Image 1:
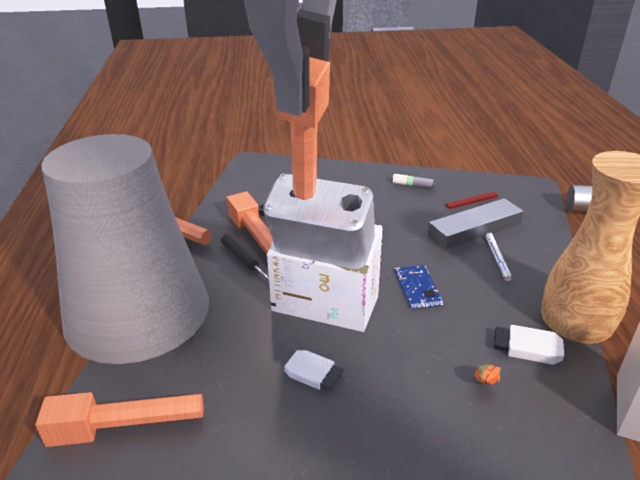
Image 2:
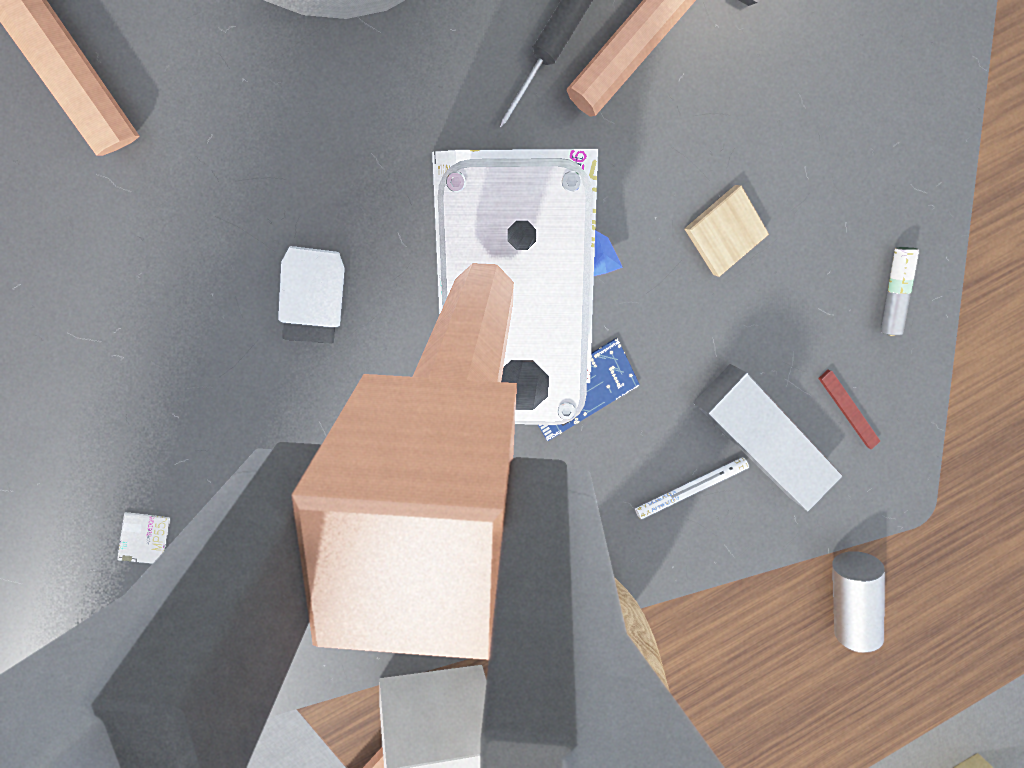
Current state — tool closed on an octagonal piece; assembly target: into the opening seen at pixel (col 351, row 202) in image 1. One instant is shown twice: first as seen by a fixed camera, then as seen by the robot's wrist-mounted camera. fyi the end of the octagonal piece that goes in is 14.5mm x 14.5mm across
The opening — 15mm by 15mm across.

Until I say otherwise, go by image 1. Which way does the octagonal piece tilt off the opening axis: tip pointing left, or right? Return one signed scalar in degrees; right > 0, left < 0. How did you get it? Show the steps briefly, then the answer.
Tip at [304, 191]
50 mm back along its center line: [304, 137]
If it were straight, that would be at [293, 137]
The difference has a component of 10.8 px right
At about 1.65 px/mm, that's 10.8 / 1.65 = 6.5 mm
Its back end leans asin(6.5 / 50) = 7° that way, so its tip points left
Answer: -7

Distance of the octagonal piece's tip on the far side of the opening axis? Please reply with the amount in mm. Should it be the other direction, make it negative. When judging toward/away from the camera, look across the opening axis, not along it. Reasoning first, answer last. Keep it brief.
Image 1: tip at [304, 191], opening at [351, 202]
Image 2: tip at [484, 292], opening at [522, 385]
Let g be the gap along the axis, d the offset away from image 1's camera, and s the offset to the right in image 1
s ≈ -30.1 mm
In image 1 it looks 11.1 mm out along the axis: 0.65 g + 0.76 d + 0.04 s = 11.1
In image 2 it looks -20.6 mm out along the axis: 0.34 g - 0.55 d + 0.76 s = -20.6
Solving: g = 13.8 mm, d = 4.4 mm
Answer: 4.4

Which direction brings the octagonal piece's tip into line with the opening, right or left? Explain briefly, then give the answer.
Tip at [304, 191], opening at [351, 202]
Gap along the axis ≈ 14.1 mm
Pushed straight in, it lands at [307, 204]
Its miss has a component of 43.5 px left
Scale that way ≈ 1.45 px/mm
Offset = 43.5 / 1.45 = 30.0 mm
Answer: Right

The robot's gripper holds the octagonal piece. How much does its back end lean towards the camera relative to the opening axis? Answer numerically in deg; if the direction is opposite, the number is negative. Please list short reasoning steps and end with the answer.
Tip at [304, 191]
50 mm back along its center line: [304, 137]
If it were straight, that would be at [293, 137]
The difference has a component of 1.4 px towards the camera
At about 1.14 px/mm, that's 1.4 / 1.14 = 1.2 mm
Its back end leans asin(1.2 / 50) = 1° that way, so its tip points away from the camera
Answer: 1
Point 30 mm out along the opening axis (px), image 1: [347, 173]
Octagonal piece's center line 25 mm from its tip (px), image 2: [473, 330]
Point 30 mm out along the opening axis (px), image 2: [513, 426]
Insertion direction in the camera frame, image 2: [0.09, -0.33, 0.94]
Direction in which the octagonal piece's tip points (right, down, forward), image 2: [0.05, -0.45, 0.89]
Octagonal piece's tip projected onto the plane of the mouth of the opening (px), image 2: [490, 281]

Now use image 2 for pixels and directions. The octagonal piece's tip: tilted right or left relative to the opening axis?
Left

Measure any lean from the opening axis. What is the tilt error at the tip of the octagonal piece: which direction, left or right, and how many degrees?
Left, 4°
